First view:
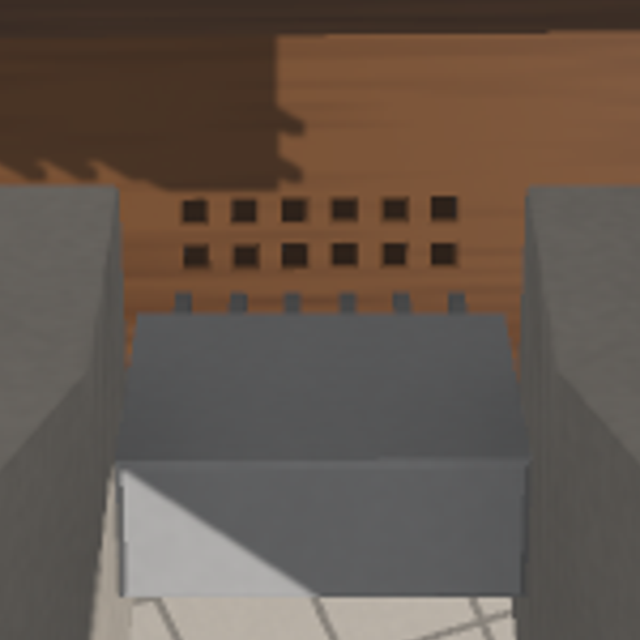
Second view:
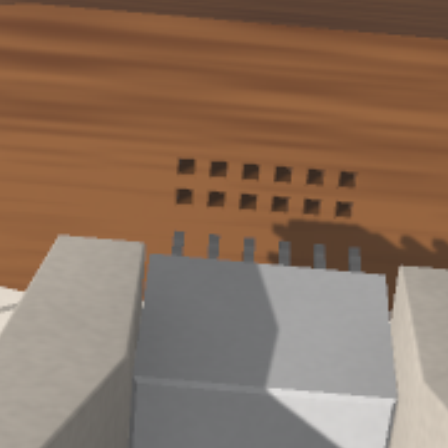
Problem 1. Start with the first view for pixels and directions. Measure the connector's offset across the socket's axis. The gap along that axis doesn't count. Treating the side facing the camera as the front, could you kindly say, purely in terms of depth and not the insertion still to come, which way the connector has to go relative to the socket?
Toward the back
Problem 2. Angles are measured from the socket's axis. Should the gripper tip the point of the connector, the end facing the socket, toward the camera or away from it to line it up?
Toward the camera
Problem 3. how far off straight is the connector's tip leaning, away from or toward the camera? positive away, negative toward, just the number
+5°
